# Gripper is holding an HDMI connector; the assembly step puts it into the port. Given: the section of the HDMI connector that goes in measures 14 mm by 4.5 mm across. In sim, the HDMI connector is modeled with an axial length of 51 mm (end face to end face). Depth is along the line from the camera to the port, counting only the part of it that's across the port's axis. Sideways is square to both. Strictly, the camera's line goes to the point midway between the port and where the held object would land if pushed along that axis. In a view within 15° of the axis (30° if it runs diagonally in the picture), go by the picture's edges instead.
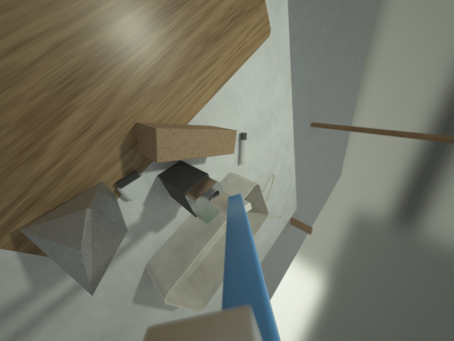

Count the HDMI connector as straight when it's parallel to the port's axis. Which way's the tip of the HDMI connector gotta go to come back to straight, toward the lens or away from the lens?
Toward
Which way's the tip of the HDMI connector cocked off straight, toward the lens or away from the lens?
Away
